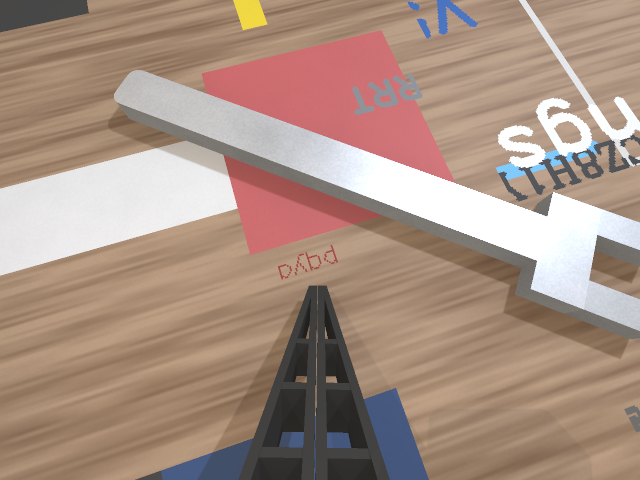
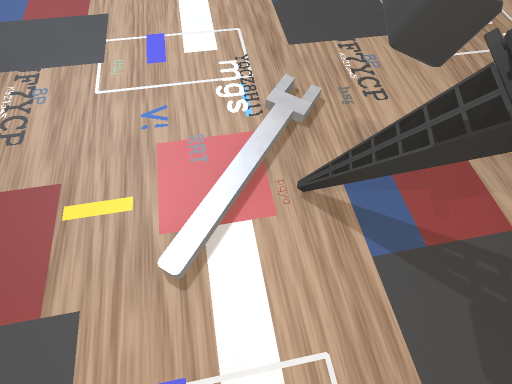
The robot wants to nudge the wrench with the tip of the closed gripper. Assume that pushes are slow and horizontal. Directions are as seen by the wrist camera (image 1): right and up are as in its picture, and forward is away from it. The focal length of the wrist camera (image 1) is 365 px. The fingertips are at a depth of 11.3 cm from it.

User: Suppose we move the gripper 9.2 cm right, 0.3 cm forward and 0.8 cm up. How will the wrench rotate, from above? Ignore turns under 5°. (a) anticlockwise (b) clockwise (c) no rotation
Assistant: a
